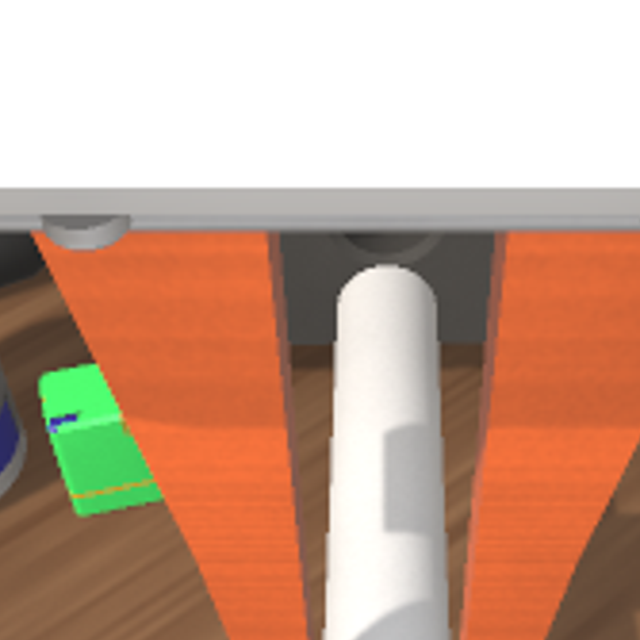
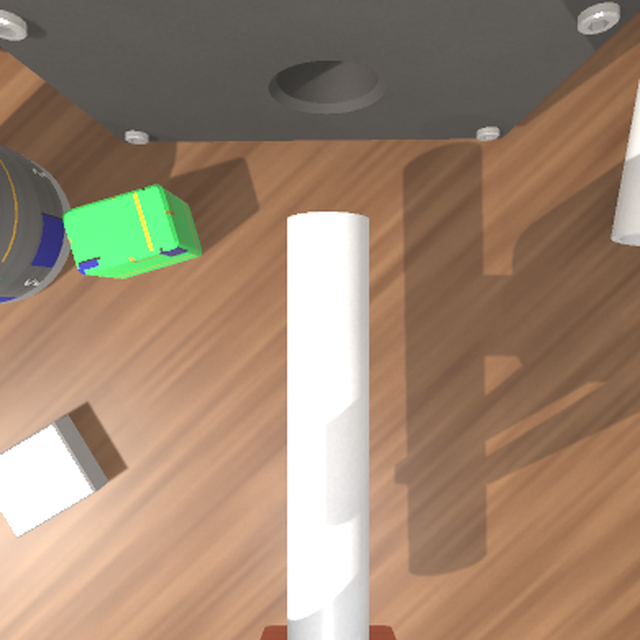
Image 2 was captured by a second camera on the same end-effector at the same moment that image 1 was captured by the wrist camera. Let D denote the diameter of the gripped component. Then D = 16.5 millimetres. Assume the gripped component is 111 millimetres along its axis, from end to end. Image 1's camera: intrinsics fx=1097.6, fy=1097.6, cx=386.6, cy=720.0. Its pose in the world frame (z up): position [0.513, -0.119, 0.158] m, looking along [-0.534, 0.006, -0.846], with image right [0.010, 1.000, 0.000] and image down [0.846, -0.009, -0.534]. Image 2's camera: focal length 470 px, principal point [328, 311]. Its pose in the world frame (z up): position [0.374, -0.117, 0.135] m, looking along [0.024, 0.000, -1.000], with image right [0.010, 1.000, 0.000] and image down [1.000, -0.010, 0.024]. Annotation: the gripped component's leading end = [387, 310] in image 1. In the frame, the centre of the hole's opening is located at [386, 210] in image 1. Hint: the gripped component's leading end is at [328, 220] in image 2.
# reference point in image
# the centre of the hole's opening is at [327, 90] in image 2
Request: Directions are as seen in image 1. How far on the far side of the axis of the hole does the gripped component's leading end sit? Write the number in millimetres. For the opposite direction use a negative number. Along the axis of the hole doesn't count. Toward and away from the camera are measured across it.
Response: +2
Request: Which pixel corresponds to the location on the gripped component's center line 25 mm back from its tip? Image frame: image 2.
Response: [328, 344]
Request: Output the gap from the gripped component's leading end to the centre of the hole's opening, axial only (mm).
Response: 25
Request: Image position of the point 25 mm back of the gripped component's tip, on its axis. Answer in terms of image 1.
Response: [387, 412]
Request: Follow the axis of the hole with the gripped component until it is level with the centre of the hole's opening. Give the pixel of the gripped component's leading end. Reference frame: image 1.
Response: [385, 219]
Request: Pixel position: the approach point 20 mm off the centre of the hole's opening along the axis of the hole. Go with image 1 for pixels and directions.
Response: [387, 281]
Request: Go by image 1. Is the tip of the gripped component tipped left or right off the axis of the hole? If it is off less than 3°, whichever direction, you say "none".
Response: none
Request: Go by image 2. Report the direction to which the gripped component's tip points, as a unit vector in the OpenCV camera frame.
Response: [0.00, -1.00, 0.00]
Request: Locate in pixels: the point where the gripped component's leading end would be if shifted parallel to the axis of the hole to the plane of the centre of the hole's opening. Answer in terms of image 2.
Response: [326, 94]
